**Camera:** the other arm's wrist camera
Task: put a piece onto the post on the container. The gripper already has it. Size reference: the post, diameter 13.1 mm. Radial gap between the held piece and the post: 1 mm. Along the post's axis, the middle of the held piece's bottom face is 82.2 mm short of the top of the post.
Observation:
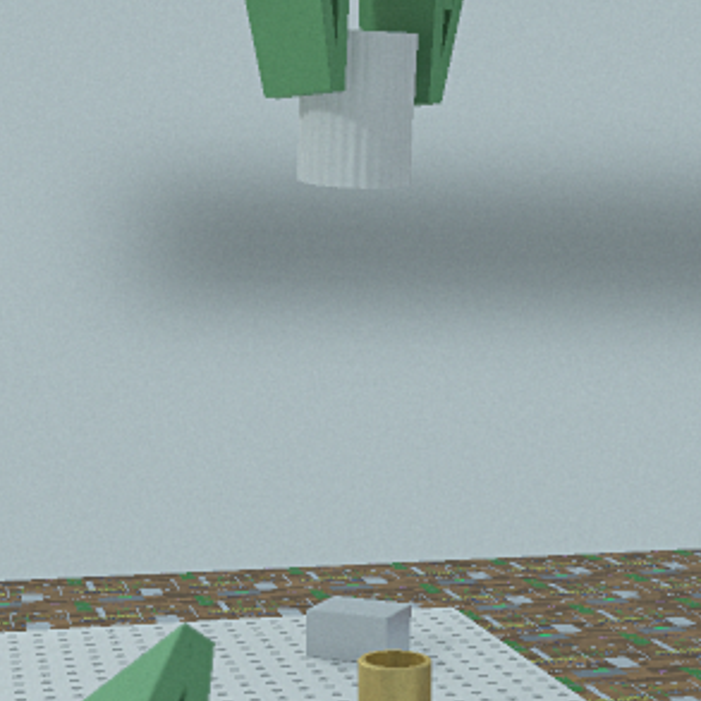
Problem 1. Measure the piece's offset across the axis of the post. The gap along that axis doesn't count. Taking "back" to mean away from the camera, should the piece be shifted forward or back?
forward
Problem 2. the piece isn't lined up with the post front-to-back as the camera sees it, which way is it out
back, away from the camera
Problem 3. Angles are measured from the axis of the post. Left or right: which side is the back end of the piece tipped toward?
Right
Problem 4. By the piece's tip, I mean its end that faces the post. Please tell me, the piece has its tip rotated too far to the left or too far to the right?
Too far to the left.
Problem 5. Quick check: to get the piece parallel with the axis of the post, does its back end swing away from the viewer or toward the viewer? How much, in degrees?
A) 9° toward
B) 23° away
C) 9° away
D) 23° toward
C
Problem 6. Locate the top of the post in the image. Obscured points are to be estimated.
[395, 659]
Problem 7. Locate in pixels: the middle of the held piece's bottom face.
[353, 181]
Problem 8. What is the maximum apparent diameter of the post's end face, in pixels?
74
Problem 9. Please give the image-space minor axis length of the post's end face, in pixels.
20
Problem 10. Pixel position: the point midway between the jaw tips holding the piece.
[353, 100]
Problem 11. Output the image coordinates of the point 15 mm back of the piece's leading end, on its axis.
[357, 90]
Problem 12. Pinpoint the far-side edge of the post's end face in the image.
[394, 649]
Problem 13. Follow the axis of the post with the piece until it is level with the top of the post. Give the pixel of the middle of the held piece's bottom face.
[349, 643]
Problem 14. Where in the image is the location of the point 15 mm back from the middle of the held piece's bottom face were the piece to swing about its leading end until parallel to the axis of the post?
[354, 90]
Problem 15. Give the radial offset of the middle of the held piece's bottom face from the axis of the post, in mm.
13.3
